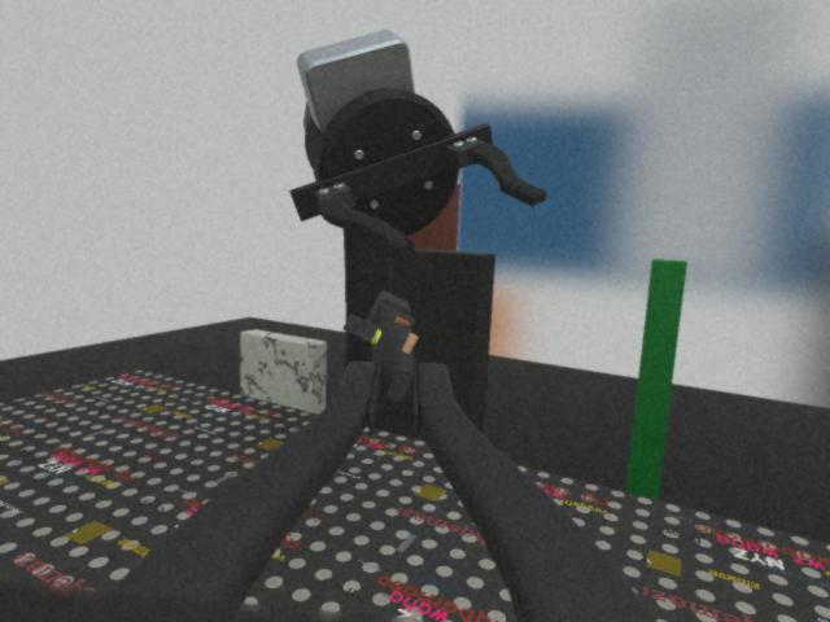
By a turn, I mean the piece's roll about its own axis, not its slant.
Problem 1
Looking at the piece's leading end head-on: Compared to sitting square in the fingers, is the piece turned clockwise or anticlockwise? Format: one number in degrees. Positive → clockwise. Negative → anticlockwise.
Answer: -26
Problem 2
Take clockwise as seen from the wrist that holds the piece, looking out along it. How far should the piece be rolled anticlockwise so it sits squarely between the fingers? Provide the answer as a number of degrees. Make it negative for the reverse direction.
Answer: 26
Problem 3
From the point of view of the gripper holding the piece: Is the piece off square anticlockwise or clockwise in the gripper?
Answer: Clockwise
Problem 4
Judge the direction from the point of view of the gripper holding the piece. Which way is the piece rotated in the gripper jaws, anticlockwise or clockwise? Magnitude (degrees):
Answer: Clockwise, 26 deg
